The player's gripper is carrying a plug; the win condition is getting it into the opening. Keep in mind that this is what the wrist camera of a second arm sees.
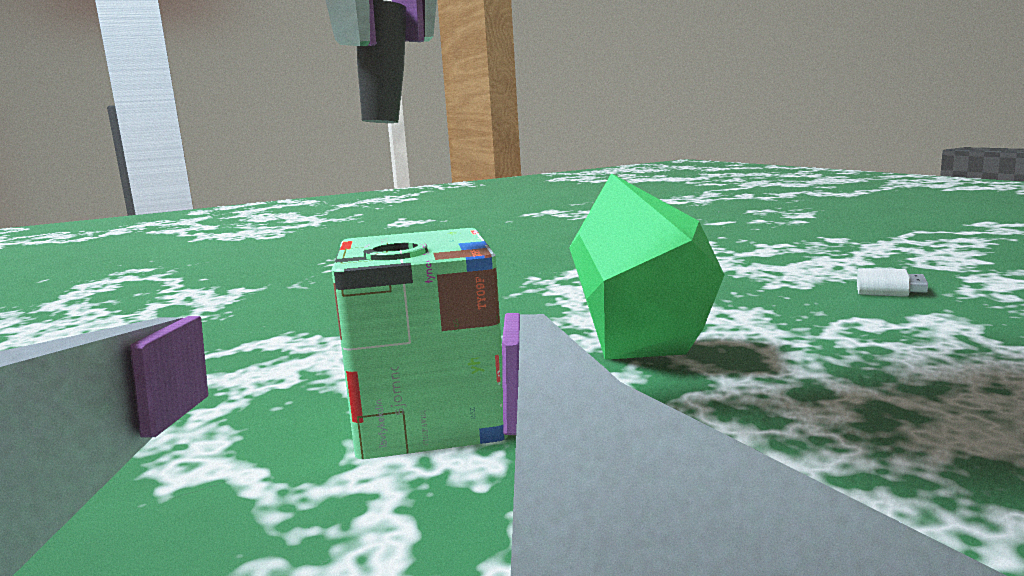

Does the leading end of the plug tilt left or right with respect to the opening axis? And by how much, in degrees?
left, 6°
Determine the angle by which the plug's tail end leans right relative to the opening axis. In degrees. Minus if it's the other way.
+6
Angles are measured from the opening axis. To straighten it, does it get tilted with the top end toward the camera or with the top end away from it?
Top toward
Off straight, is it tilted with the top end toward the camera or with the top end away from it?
Top away
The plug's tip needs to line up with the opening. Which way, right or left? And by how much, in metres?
right, 0.0008 m
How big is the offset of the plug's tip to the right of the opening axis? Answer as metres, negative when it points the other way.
-0.0008
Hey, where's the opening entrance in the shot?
[395, 247]
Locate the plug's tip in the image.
[380, 121]
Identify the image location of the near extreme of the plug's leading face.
[380, 120]
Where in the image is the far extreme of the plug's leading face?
[380, 123]
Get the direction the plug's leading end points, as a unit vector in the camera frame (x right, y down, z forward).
[-0.04, 0.99, 0.14]
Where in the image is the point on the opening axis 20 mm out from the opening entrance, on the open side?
[389, 189]
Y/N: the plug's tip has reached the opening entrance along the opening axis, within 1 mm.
no
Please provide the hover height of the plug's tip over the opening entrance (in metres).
0.0423 m
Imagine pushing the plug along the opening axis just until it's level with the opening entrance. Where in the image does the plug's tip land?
[393, 248]
